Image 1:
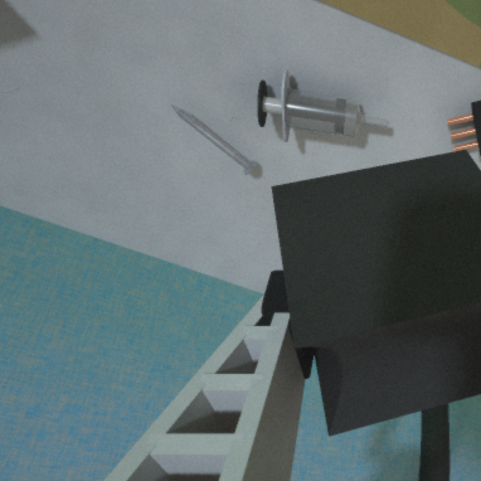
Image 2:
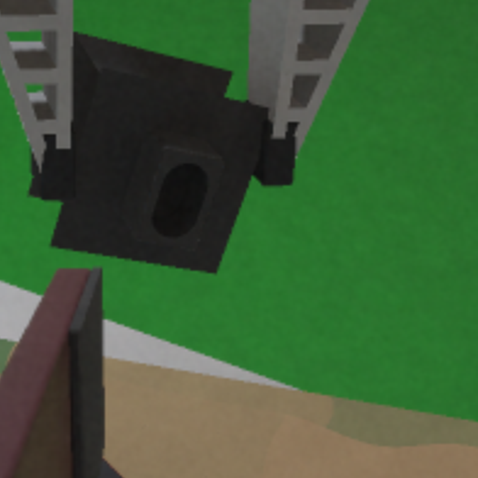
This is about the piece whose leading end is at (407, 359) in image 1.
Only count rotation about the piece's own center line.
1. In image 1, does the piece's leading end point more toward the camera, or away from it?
away

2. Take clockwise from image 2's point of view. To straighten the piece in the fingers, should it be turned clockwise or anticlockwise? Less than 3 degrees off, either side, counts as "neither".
anticlockwise
